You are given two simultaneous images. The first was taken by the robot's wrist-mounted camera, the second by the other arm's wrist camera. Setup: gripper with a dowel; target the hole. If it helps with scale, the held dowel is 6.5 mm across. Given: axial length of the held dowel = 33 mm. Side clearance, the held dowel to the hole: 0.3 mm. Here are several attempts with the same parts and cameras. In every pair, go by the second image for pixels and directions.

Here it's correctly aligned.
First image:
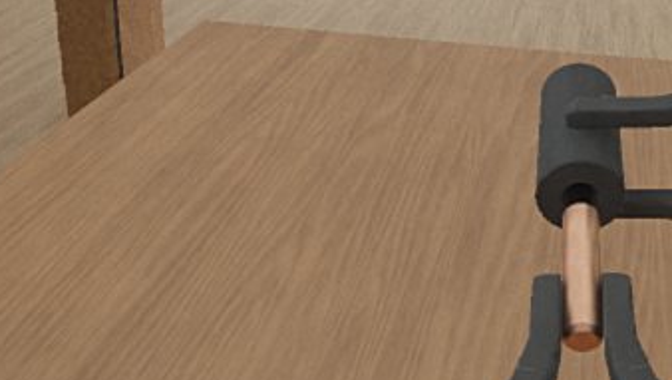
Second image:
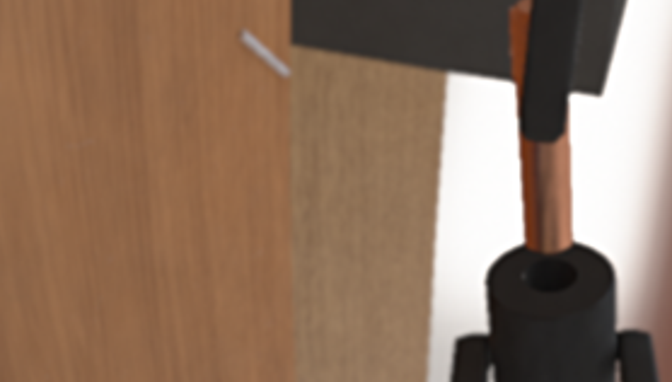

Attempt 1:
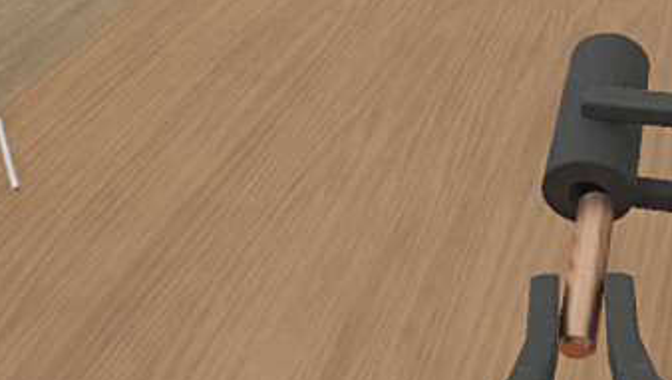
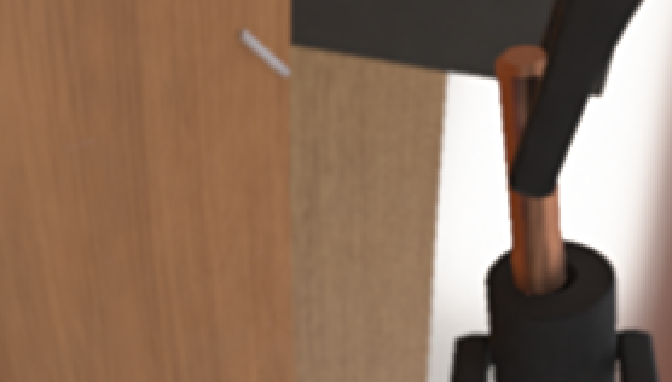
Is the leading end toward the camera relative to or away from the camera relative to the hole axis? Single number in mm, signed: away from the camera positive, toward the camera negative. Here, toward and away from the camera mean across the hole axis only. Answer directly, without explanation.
-2

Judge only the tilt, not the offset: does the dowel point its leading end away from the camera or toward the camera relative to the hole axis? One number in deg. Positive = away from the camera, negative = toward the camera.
0

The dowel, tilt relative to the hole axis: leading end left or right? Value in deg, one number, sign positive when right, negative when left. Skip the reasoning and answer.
1

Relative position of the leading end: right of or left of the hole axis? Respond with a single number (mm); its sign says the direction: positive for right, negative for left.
-1
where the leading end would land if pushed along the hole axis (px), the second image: (539, 284)

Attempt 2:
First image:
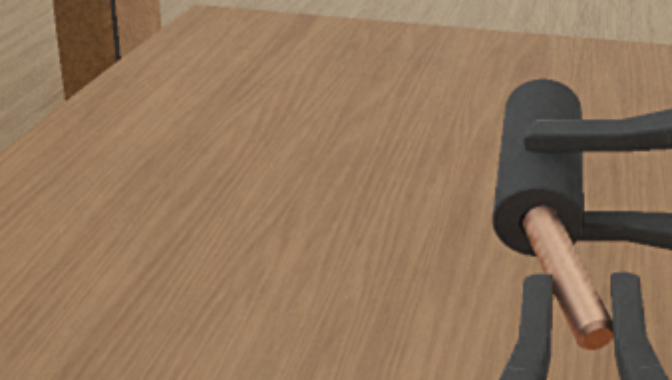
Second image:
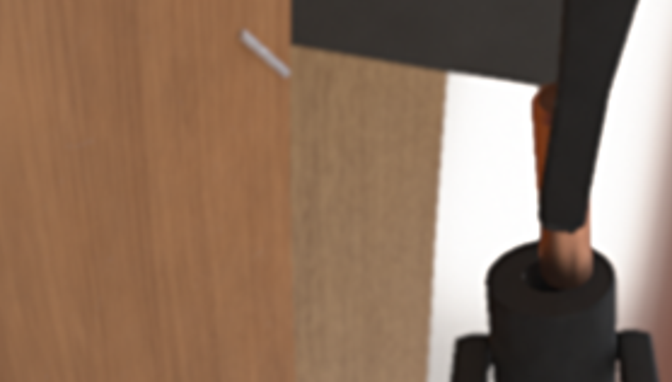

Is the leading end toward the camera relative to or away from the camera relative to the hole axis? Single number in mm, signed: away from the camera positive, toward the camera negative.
0

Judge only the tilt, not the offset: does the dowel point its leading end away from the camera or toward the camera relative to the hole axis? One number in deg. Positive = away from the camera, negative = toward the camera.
18

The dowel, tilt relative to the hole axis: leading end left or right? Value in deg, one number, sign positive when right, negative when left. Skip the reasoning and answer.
0

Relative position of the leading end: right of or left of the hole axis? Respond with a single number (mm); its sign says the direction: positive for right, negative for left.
2
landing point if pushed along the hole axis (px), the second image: (566, 277)

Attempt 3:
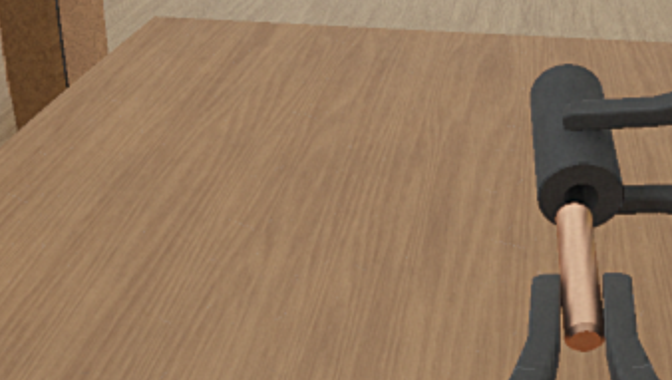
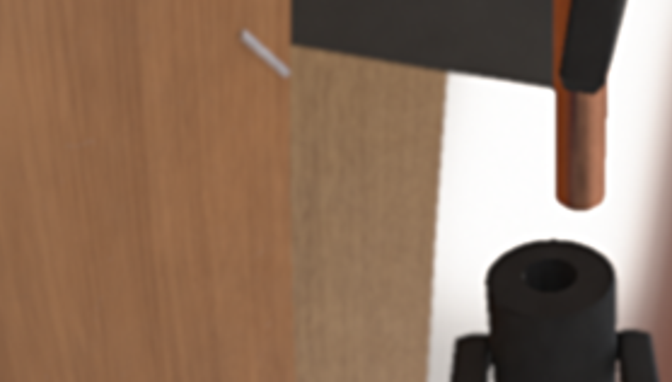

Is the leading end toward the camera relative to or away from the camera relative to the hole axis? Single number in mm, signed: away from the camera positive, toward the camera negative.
2

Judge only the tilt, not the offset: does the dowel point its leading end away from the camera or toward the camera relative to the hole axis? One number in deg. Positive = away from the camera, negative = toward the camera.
-1

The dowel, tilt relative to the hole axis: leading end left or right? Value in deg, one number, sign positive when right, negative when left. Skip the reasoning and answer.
-2

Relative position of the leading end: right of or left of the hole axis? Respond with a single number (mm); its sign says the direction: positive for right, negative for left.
4
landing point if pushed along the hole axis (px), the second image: (581, 265)

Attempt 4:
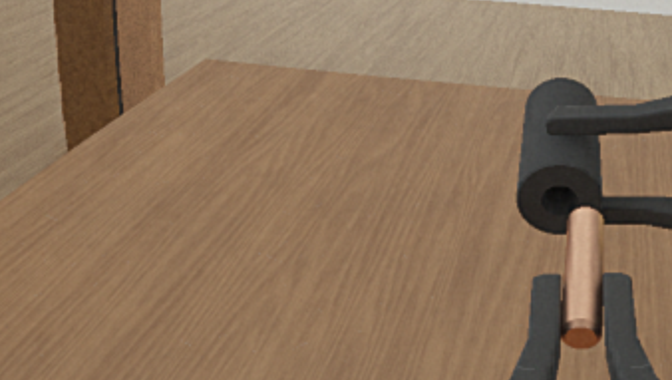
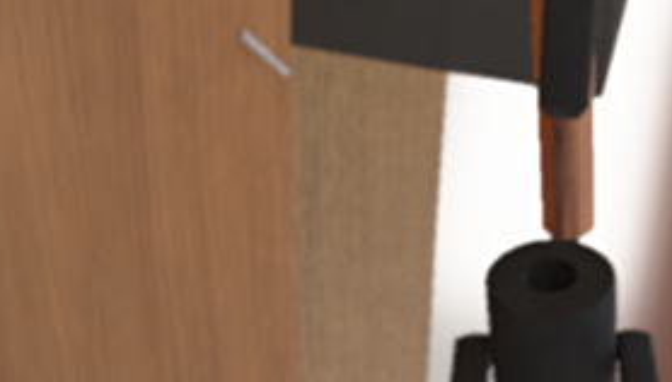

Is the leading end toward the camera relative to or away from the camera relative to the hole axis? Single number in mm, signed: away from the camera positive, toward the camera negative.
-5

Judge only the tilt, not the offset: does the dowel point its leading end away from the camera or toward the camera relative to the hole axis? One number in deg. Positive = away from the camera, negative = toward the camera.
-2

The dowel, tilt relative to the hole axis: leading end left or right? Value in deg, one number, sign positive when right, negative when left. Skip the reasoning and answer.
0

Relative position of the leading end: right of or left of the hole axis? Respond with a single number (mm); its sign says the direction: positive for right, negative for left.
2
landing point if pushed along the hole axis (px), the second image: (570, 300)

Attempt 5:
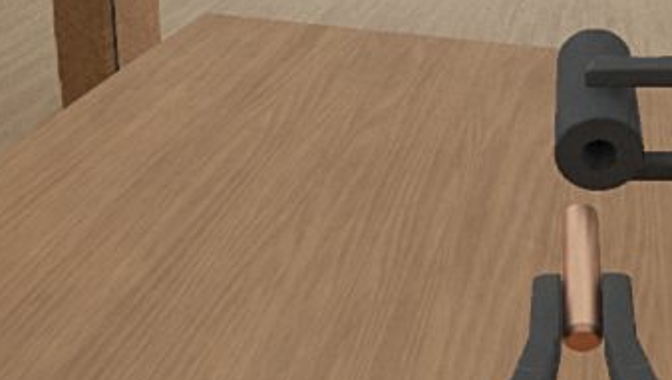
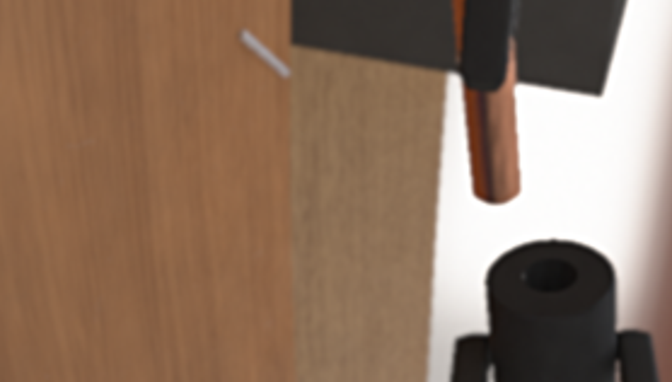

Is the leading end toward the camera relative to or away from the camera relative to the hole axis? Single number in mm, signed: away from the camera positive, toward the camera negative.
4

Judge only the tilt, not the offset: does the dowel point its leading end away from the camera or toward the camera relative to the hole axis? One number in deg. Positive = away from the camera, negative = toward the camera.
0

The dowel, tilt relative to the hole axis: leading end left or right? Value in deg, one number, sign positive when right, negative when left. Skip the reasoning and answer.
1

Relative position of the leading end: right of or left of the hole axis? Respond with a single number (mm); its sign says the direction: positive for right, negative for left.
-6
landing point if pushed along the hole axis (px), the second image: (501, 257)
